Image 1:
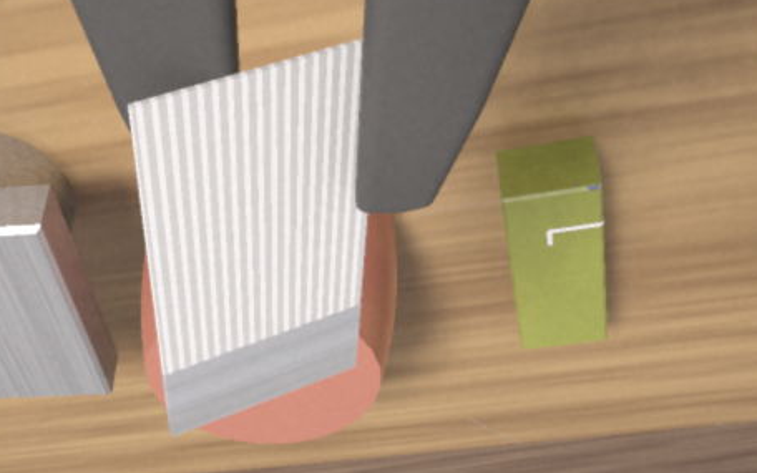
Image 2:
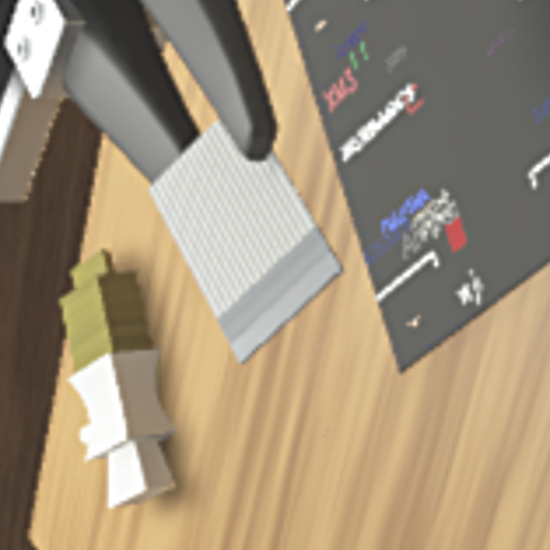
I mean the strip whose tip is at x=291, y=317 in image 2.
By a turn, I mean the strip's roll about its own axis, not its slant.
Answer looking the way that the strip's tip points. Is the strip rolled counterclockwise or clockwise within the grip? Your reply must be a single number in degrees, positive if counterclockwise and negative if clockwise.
27
